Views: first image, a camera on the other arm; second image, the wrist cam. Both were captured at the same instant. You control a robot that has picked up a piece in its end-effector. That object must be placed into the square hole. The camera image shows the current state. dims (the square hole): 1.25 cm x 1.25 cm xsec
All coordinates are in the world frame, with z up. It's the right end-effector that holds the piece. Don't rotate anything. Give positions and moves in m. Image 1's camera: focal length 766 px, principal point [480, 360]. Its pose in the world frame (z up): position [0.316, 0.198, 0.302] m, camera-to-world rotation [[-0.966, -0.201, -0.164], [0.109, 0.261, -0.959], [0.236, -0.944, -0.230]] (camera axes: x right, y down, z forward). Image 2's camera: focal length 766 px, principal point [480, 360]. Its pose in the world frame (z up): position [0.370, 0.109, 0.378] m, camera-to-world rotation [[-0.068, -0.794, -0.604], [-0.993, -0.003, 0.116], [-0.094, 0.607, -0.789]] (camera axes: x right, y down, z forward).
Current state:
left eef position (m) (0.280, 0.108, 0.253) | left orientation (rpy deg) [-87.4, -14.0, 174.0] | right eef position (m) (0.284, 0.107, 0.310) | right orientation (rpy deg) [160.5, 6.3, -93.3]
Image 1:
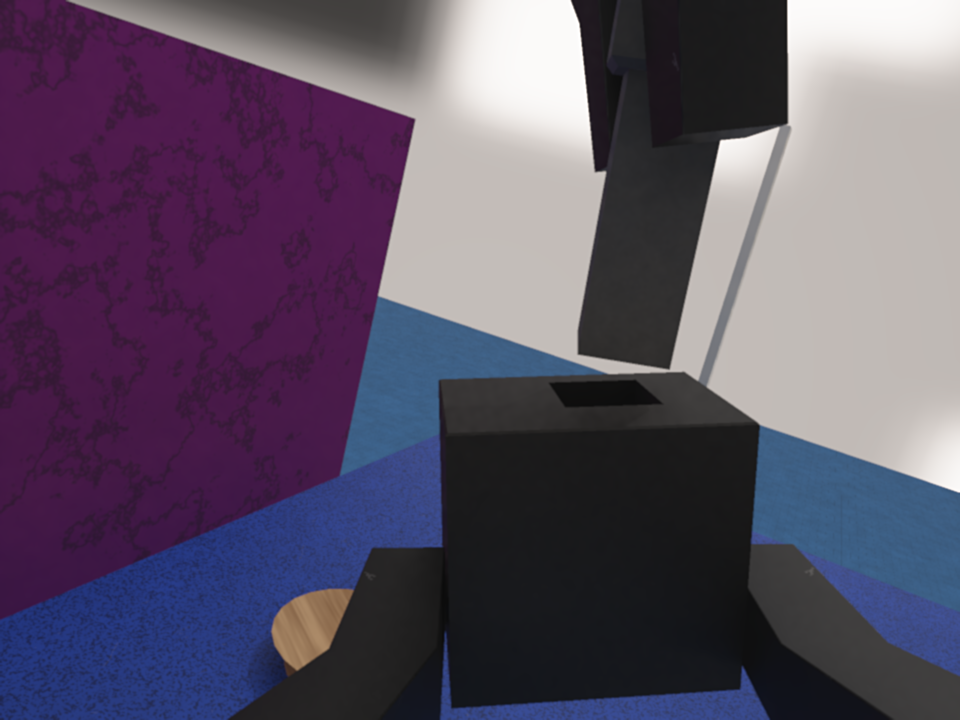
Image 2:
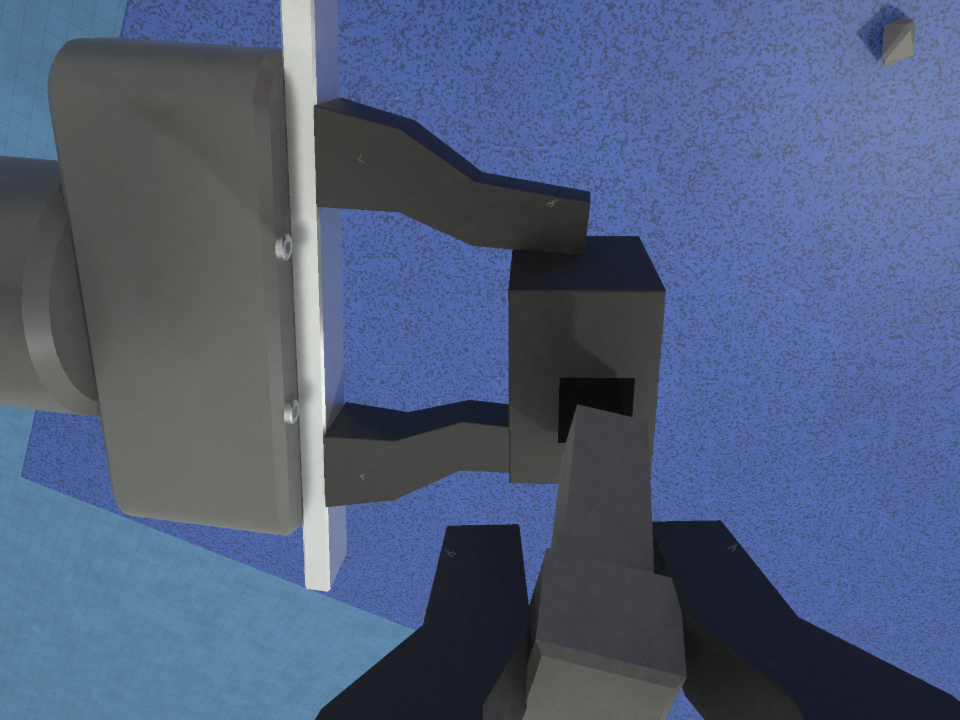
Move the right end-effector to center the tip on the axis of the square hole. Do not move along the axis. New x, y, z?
(0.286, 0.108, 0.309)

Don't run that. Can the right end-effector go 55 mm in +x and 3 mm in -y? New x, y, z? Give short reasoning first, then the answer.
Now at (0.284, 0.107, 0.310)
Move by (0.055, -0.003, 0.000)
x: 0.284 + 0.055 = 0.339
y: 0.107 - 0.003 = 0.104
z: 0.310 + 0.000 = 0.310
=> (0.339, 0.104, 0.310)

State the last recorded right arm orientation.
[160.5, 6.3, -93.3]
